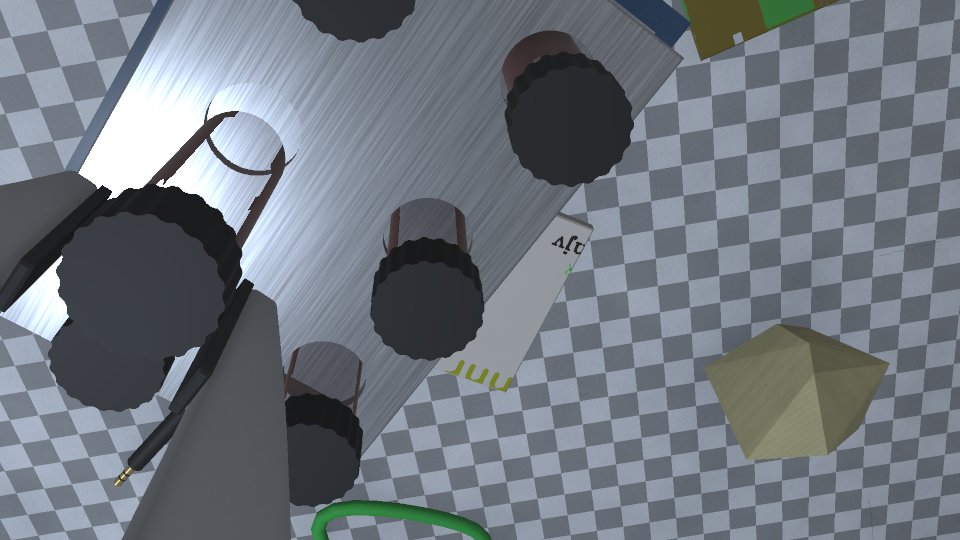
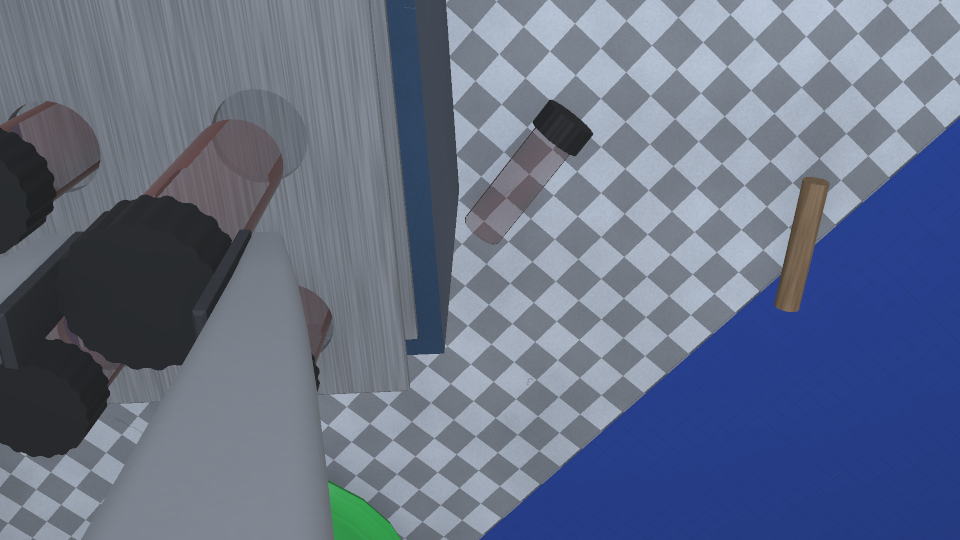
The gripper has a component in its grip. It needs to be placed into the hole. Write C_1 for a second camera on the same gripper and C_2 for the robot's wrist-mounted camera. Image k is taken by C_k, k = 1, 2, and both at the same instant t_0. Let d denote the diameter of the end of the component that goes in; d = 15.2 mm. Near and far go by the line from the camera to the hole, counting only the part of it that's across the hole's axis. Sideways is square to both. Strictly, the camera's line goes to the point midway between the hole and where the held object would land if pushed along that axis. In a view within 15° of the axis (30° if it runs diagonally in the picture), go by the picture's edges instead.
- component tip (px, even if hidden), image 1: (241,153)
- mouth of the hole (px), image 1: (253,130)
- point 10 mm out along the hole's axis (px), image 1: (242,148)
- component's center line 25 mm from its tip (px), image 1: (202,206)
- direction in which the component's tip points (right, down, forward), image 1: [-0.03, -0.42, 0.91]
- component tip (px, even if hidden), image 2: (239,161)
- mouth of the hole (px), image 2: (259,136)
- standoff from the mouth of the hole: 14 mm
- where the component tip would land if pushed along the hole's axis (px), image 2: (258,139)
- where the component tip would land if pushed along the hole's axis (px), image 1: (255,129)

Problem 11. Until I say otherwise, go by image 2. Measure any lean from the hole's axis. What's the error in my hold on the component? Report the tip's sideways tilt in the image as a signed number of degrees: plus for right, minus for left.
-2°

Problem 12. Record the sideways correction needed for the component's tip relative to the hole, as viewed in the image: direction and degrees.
Right, 2°

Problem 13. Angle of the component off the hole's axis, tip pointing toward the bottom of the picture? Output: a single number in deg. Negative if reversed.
-1

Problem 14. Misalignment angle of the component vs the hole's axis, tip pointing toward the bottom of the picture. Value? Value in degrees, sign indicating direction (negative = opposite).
-1

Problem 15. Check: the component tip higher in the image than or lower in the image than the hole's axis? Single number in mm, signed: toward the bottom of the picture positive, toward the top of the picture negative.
0

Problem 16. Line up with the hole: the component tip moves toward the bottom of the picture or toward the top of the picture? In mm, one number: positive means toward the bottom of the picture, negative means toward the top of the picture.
0
